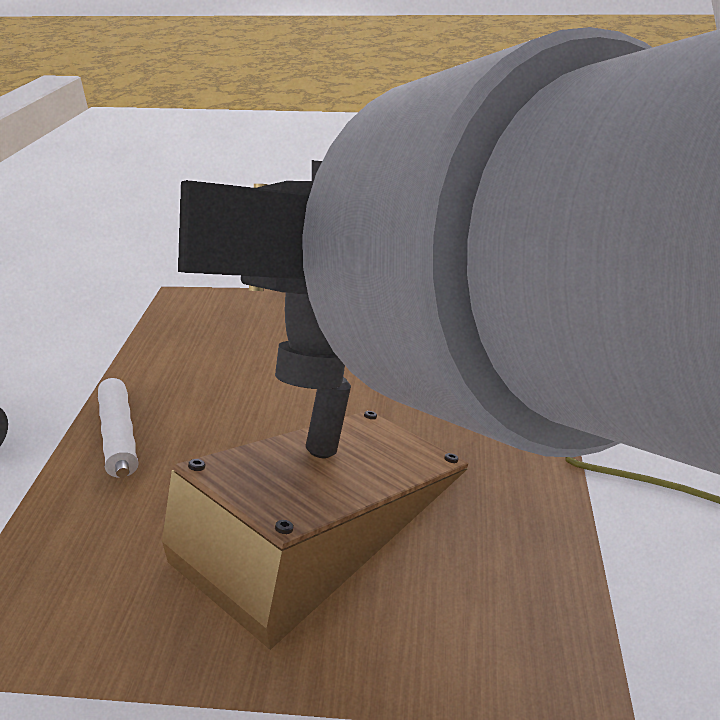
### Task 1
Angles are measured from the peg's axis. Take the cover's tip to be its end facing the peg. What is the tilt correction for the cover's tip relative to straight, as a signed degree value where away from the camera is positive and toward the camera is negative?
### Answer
+6°

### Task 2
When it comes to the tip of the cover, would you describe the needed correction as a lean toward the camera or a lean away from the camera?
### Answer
Away

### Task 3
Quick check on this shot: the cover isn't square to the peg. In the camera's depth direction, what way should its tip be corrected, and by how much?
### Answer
Away from the camera, 6°

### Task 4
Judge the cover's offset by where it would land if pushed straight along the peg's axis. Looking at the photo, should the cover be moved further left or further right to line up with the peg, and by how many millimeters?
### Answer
Further right, 9.7 mm

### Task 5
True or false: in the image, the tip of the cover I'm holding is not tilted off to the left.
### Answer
True

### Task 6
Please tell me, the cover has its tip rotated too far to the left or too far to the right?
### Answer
Too far to the right.

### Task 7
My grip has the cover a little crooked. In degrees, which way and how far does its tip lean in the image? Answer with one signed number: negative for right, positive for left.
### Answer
-4°

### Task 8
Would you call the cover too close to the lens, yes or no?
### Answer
Yes

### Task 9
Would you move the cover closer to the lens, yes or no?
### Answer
No
